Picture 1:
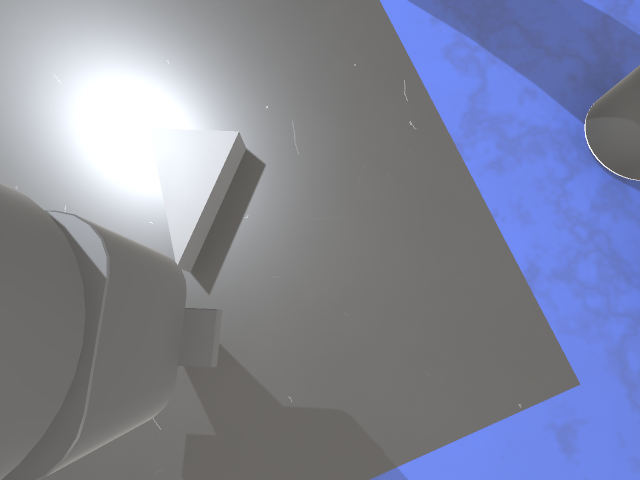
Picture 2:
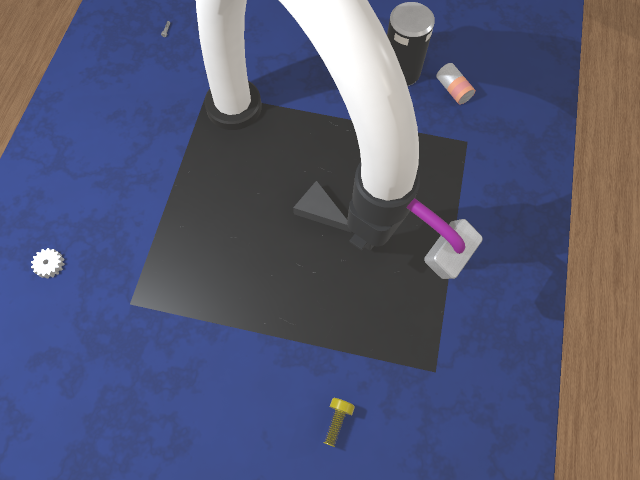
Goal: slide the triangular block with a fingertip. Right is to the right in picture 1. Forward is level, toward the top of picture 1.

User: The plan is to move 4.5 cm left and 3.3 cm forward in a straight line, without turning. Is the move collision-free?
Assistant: Yes
